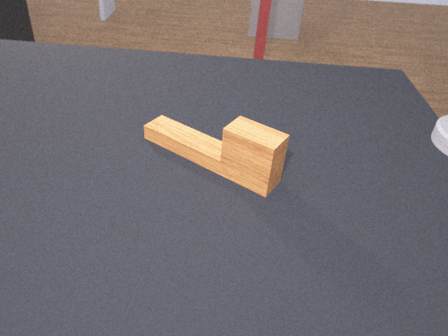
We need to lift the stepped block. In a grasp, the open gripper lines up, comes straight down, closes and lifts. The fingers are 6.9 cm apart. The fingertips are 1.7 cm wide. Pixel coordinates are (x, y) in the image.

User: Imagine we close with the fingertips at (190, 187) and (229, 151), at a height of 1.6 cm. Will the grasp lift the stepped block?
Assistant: No
